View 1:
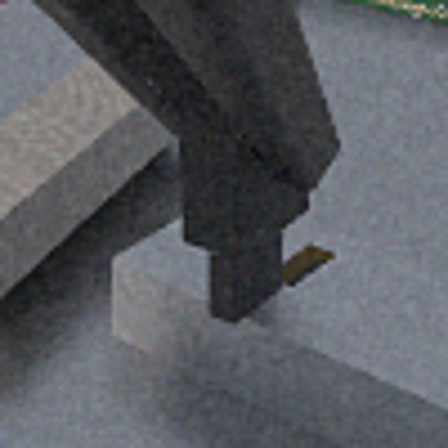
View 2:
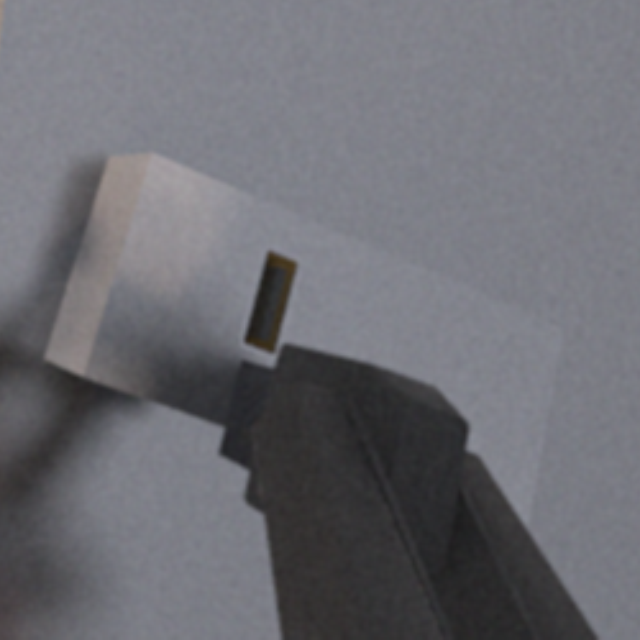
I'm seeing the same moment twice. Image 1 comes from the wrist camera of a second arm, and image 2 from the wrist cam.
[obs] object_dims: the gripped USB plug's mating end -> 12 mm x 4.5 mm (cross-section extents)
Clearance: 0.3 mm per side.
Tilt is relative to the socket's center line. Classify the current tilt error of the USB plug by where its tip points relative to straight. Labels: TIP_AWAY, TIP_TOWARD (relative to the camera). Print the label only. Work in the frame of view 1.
TIP_TOWARD
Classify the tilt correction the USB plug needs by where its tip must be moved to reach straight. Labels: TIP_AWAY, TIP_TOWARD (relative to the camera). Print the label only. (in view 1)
TIP_AWAY
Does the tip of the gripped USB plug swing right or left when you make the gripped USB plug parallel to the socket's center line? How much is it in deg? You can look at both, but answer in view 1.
Left, 3°
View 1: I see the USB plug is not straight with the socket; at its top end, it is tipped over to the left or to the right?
It is tipped to the left.
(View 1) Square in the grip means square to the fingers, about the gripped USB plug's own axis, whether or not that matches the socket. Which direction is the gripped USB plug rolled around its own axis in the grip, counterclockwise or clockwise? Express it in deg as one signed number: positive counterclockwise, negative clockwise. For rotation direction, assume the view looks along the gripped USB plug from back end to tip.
+3
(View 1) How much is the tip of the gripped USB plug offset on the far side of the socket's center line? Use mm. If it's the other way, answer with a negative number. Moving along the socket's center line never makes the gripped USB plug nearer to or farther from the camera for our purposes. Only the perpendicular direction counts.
-11.9
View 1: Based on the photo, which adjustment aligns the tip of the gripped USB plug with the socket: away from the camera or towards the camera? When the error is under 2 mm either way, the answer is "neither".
Away
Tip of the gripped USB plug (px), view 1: (246, 302)
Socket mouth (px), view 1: (300, 265)
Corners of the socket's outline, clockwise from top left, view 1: (262, 276), (310, 243), (337, 255), (291, 288)
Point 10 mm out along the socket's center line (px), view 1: (306, 206)
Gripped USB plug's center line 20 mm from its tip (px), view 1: (246, 173)
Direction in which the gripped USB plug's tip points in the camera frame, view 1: [0.00, 0.85, 0.52]
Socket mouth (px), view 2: (270, 301)
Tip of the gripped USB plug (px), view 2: (244, 410)
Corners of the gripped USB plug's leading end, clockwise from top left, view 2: (240, 357), (271, 368), (248, 465), (216, 454)
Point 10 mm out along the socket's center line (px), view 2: (318, 310)
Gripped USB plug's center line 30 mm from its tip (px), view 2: (396, 472)
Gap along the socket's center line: 0.4 mm
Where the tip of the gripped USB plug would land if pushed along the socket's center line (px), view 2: (243, 410)
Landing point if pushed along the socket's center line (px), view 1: (246, 305)
